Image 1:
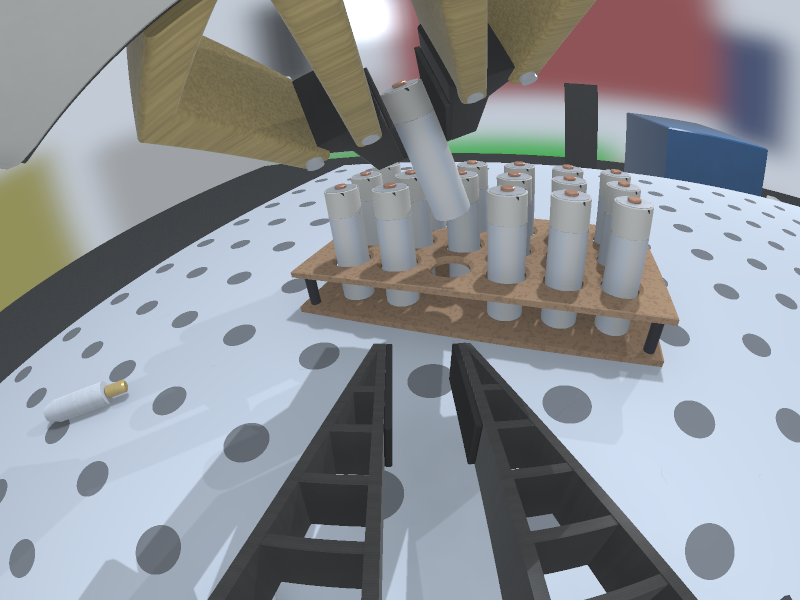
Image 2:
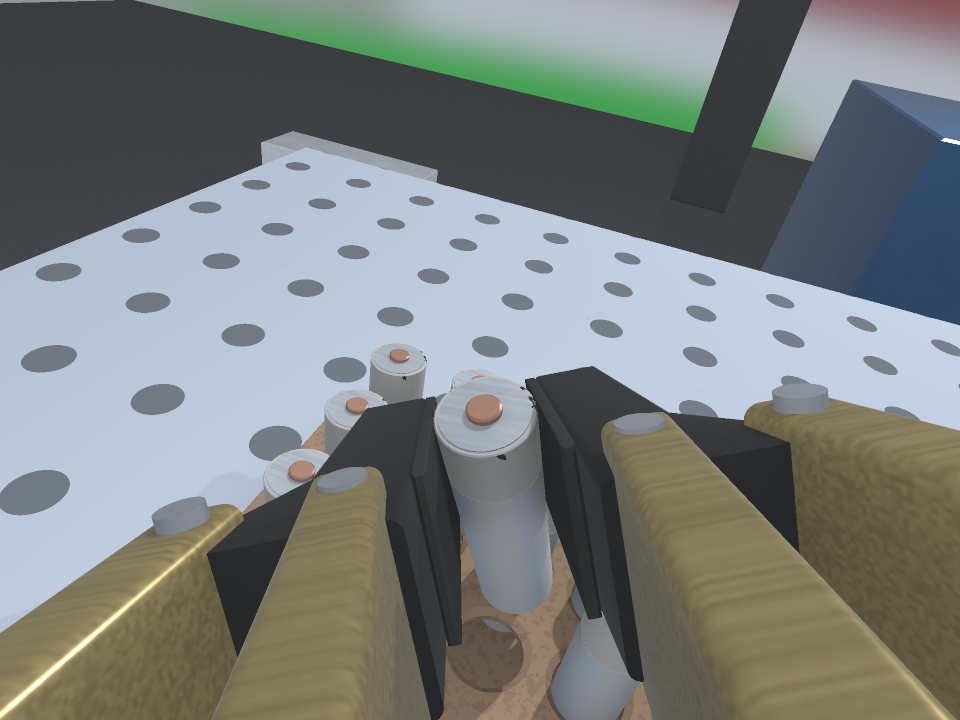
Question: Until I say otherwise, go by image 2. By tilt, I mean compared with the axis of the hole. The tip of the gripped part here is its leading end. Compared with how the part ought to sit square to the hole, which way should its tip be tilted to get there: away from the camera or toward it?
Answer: Toward it

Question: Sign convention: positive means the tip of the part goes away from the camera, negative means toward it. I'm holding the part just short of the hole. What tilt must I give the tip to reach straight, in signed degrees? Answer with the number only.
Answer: -14

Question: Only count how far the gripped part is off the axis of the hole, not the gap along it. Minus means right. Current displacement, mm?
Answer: -1.1 mm

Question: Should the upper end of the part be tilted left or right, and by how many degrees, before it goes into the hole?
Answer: Right, 13 degrees

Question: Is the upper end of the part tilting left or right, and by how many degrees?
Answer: Left, 13 degrees

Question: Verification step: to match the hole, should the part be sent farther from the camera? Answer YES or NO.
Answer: NO

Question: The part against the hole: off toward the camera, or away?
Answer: away
